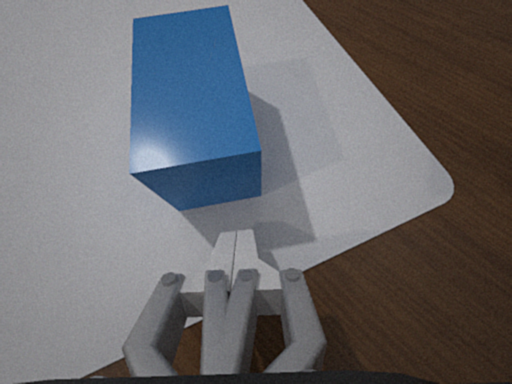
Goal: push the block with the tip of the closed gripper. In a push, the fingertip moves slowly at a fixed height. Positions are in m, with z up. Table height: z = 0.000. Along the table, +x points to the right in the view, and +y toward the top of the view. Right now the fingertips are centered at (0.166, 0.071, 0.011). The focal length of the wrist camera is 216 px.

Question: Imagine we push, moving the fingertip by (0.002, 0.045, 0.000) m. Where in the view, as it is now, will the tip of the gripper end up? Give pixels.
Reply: (244, 156)

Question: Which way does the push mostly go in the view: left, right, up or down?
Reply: up

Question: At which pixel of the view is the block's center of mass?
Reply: (202, 114)

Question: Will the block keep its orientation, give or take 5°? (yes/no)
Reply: no

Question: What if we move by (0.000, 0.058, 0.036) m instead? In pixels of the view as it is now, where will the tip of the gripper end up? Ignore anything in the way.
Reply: (233, 82)

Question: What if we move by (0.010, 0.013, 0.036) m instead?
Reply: (257, 186)

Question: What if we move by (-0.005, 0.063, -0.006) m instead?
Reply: (233, 133)
